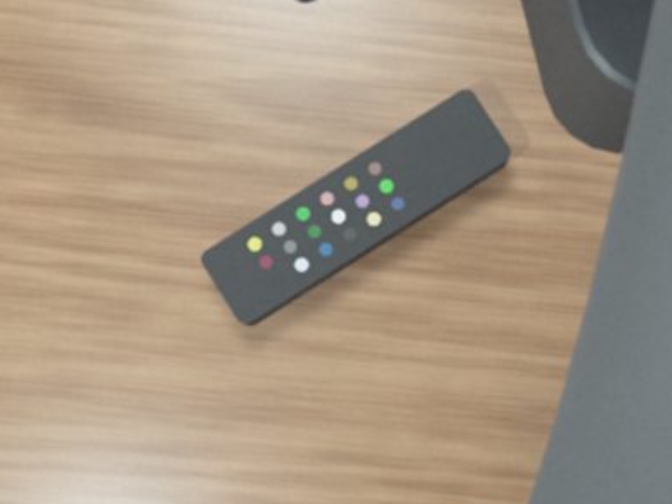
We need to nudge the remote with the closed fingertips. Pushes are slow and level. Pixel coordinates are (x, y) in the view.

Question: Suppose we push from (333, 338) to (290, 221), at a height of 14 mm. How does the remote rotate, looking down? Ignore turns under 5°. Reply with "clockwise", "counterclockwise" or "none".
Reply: clockwise
